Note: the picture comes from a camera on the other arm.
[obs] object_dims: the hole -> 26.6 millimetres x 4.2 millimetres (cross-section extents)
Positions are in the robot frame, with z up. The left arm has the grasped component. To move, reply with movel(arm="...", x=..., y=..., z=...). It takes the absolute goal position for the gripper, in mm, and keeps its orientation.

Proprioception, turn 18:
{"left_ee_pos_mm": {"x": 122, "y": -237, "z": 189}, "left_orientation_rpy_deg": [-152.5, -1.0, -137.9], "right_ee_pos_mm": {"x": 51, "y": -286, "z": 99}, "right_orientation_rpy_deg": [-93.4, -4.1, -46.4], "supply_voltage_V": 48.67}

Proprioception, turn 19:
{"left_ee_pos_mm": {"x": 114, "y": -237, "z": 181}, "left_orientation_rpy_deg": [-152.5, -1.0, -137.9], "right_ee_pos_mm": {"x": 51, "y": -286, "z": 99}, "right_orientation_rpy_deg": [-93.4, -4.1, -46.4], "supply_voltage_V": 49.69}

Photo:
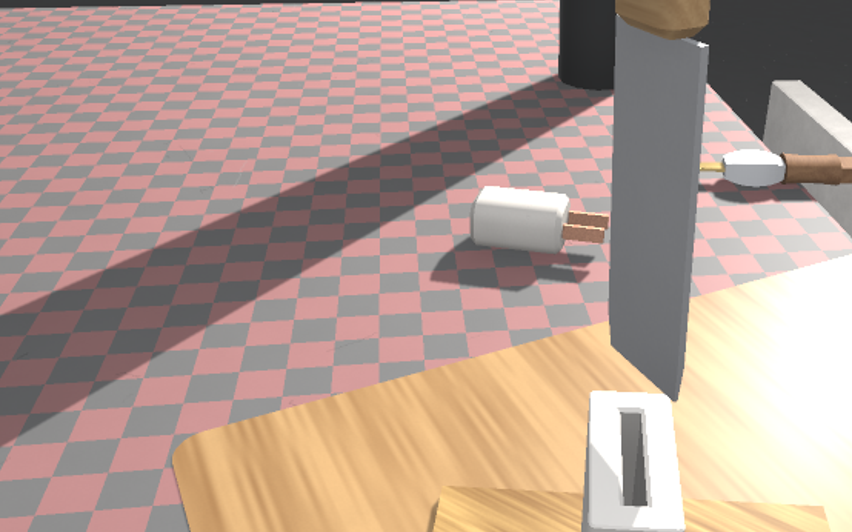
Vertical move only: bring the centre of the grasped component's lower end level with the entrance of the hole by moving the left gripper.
movel(arm="left", x=114, y=-237, z=172)
